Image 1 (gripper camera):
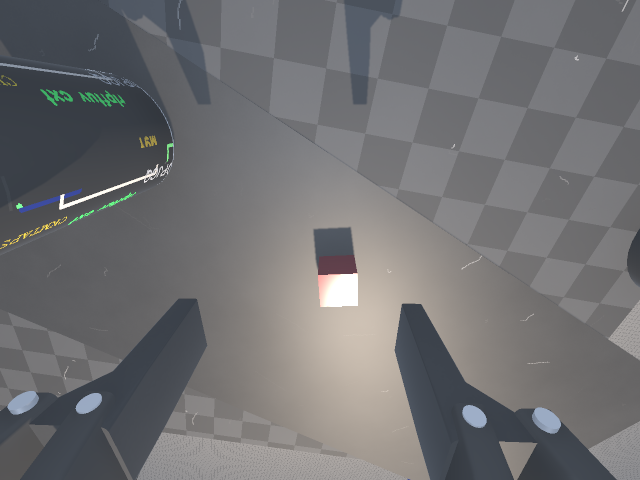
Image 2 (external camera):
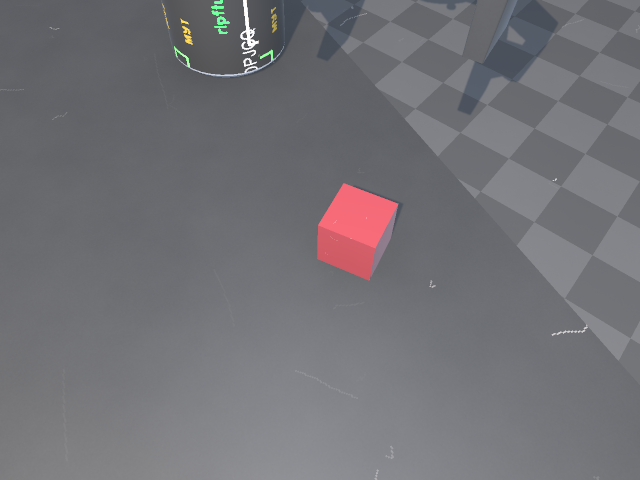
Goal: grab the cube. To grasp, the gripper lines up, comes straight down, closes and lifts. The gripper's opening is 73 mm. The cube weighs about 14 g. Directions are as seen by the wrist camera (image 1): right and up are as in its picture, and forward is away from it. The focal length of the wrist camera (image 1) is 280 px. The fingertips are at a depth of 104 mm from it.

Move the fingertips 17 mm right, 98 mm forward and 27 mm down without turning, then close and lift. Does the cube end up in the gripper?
No

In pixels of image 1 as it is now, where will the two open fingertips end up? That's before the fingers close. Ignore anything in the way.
[282, 320] and [384, 322]

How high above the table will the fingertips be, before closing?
16 mm

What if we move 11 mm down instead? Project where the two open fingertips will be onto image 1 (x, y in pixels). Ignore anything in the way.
[202, 353] and [397, 359]

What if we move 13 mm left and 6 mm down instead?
[167, 339] and [362, 345]
